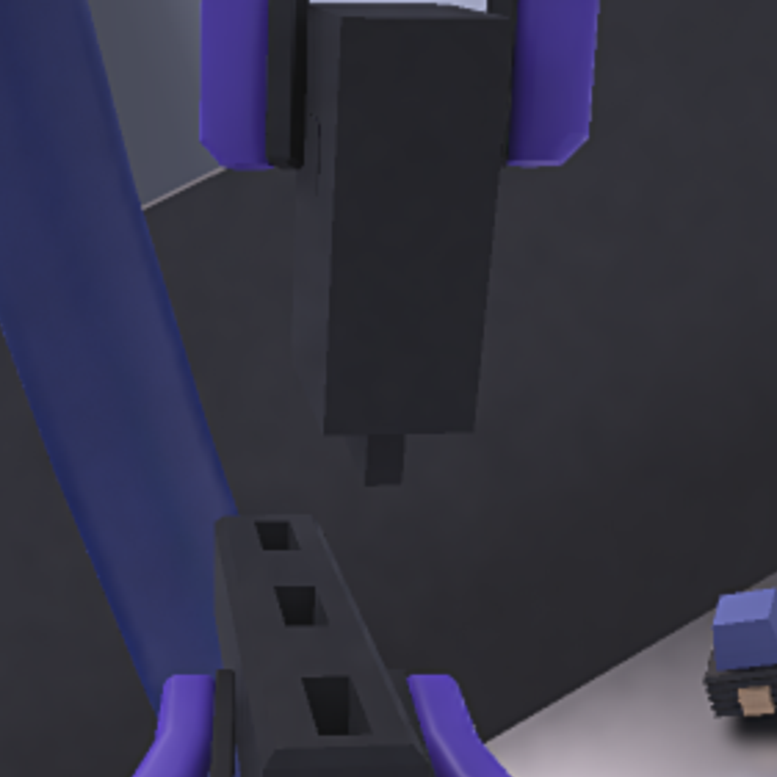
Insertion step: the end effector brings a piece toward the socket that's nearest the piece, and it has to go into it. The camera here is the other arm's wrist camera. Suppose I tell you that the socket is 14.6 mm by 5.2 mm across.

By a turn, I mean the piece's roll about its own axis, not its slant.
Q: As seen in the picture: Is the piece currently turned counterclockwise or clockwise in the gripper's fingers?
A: Counterclockwise
